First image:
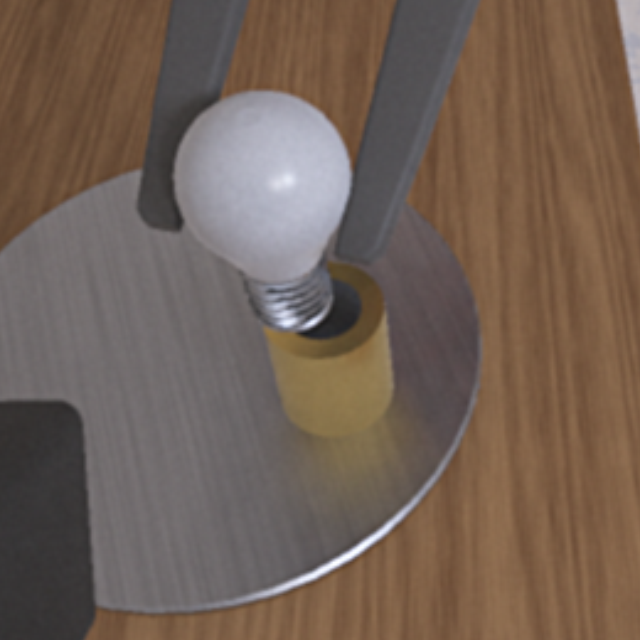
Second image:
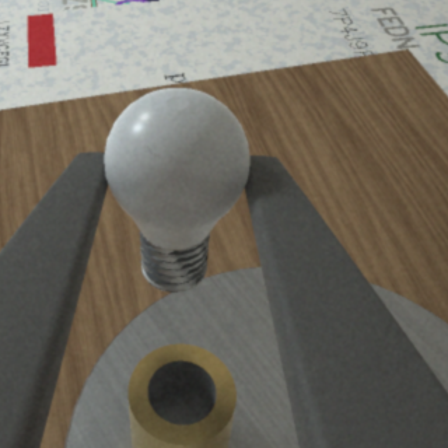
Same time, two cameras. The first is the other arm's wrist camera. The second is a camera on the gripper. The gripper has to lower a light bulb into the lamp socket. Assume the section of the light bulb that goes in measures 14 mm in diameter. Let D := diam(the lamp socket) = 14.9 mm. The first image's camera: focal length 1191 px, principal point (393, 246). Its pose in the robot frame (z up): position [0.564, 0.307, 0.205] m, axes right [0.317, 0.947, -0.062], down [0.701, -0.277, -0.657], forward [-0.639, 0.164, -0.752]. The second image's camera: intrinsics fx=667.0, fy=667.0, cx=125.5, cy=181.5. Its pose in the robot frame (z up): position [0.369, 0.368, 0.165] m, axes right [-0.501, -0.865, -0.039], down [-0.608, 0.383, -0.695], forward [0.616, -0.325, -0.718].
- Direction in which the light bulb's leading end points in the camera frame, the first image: [0.07, 0.63, 0.77]
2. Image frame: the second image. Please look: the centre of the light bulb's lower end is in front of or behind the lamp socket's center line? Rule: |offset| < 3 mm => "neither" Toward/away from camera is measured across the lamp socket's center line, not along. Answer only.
Behind
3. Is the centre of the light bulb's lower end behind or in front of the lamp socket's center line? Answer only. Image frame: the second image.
Behind
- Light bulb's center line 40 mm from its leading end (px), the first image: (251, 130)
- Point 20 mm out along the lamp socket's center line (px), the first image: (310, 238)
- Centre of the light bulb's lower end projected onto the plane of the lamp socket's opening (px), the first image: (307, 379)
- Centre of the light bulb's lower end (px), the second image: (173, 267)
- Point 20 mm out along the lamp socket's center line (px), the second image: (184, 343)
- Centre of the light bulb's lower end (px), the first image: (291, 300)
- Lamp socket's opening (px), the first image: (322, 308)
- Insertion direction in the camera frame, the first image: [0.06, 0.66, 0.75]
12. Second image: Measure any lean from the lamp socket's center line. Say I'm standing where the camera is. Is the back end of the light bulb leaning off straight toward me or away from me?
Away
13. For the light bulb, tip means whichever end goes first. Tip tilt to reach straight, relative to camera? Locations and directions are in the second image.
2° away from the camera.
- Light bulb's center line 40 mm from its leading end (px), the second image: (177, 115)
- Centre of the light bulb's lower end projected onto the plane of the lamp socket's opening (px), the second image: (172, 326)
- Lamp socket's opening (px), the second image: (181, 391)
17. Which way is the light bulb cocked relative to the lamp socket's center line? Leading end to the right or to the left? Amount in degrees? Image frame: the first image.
Right, 1°
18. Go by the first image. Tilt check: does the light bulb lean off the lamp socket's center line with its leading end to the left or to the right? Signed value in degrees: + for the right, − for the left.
+1
